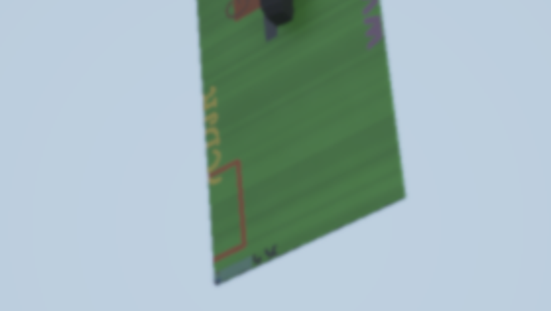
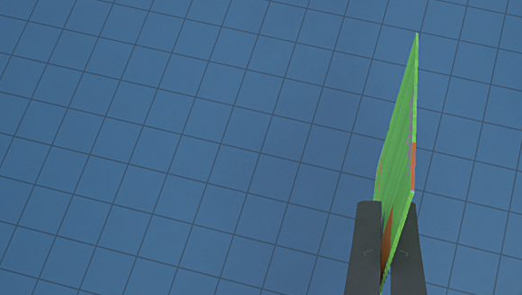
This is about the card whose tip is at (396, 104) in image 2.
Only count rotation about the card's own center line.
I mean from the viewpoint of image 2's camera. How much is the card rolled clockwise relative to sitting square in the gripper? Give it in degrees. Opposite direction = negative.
+13
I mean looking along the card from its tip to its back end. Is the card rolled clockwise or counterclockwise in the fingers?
Counterclockwise
